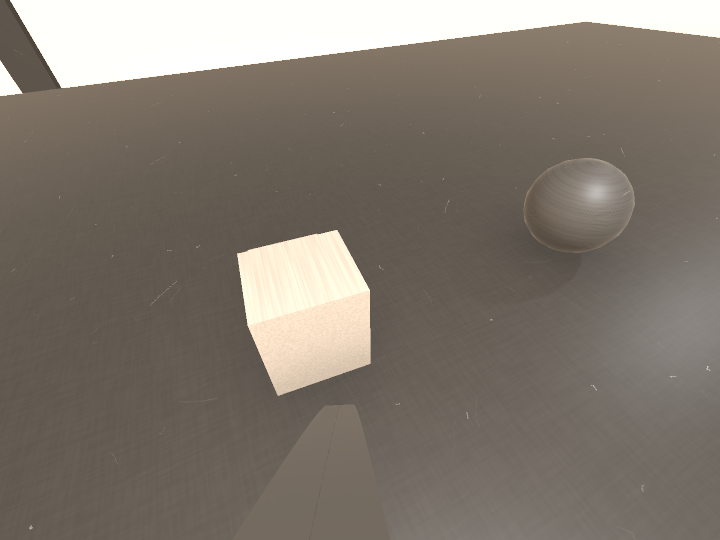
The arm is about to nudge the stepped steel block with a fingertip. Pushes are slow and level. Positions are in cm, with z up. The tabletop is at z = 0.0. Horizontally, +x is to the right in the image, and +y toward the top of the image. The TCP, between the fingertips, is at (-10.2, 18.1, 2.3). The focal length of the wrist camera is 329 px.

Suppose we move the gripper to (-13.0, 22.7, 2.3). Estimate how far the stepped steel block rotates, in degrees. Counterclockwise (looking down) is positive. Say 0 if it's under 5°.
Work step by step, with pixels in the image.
The push goes from (340, 415) to (290, 325).
In the image, it goes mostly up.
The center of mass is at (303, 301).
The push's line passes left of the center of mass.
Pushing up, left of the center of mass, turns it clockwise.
Answer: -16

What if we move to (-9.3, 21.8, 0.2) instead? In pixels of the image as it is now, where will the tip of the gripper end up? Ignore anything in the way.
(363, 361)

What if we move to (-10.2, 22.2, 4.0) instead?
(341, 310)

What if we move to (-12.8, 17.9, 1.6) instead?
(279, 425)

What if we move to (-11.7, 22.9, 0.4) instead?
(319, 342)

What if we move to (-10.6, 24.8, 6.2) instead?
(331, 239)
